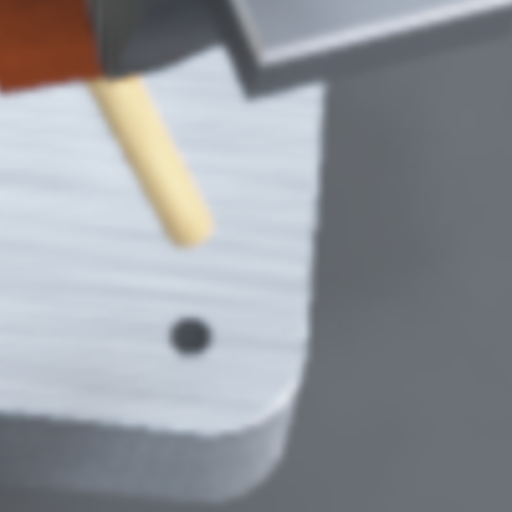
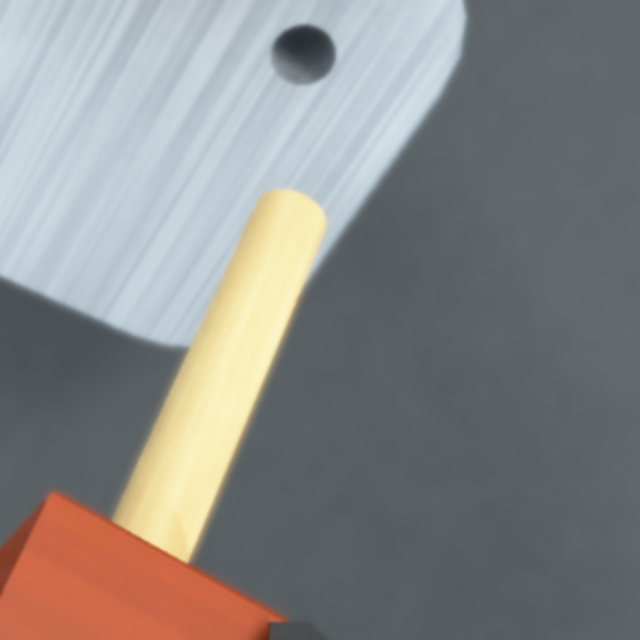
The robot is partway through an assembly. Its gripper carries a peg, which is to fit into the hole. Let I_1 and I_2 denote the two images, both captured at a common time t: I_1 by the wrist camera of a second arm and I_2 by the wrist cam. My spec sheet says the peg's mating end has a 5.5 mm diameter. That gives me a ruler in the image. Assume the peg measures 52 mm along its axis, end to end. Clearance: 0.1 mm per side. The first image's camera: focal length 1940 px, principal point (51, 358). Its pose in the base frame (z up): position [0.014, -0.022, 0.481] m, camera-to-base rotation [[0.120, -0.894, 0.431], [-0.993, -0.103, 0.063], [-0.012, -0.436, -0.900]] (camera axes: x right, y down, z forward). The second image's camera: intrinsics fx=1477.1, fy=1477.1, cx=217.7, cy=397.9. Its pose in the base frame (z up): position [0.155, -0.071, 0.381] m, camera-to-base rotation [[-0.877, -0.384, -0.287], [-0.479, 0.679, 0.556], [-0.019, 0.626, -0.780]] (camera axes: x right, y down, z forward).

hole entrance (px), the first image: (190, 336)
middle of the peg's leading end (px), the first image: (190, 231)
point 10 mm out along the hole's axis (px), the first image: (194, 299)
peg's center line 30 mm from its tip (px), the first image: (97, 51)
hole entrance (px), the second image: (303, 55)
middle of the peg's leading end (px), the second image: (291, 214)
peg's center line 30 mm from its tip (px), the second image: (145, 550)
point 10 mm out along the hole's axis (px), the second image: (306, 109)
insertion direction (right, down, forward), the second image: [0.02, -0.63, 0.78]
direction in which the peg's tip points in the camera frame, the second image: [0.33, -0.77, 0.54]
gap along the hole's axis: 24.9 mm
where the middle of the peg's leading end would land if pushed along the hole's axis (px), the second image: (286, 63)
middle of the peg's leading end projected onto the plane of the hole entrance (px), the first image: (180, 328)
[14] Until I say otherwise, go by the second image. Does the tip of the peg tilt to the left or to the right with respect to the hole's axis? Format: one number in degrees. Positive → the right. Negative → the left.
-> 20
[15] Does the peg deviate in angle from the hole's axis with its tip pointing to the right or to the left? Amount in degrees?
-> right, 20°
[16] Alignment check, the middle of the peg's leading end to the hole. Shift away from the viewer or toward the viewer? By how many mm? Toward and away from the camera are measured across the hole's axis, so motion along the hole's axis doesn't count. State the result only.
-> toward, 0.6 mm
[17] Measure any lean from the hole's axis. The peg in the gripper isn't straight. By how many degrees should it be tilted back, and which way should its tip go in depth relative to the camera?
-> 15°, tip away from the camera
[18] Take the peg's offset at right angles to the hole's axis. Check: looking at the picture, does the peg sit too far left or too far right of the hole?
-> Too far left
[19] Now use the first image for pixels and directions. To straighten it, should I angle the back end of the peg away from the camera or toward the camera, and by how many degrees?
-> Toward the camera, 9 degrees
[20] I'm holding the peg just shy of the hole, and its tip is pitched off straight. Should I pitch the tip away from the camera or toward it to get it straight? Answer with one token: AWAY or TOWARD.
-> AWAY
